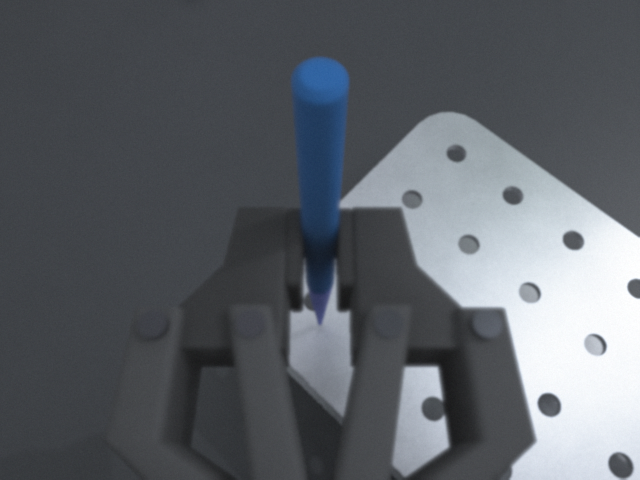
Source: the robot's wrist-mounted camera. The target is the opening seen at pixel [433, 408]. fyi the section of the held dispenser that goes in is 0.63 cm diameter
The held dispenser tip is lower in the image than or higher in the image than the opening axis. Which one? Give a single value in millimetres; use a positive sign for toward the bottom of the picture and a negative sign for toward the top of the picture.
-24
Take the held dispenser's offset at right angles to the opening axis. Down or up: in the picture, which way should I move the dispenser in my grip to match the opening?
down
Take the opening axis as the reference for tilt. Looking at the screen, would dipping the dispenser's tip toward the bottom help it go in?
No
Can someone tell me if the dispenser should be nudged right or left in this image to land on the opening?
It should be nudged right.
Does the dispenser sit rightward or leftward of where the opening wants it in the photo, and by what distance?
Leftward, 32 mm
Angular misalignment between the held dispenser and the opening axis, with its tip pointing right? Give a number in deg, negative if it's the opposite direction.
-1
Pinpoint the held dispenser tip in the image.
(320, 323)
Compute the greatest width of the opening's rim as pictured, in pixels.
26 px
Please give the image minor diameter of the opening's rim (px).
23 px
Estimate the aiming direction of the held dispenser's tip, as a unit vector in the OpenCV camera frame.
[0.00, 0.39, 0.92]
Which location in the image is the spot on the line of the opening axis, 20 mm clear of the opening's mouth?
(446, 402)
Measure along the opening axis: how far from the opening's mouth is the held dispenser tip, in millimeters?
Can't tell exactly from nearly end-on: probably 0 to 16 mm. A side view would settle it.
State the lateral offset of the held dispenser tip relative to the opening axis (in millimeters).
40 mm
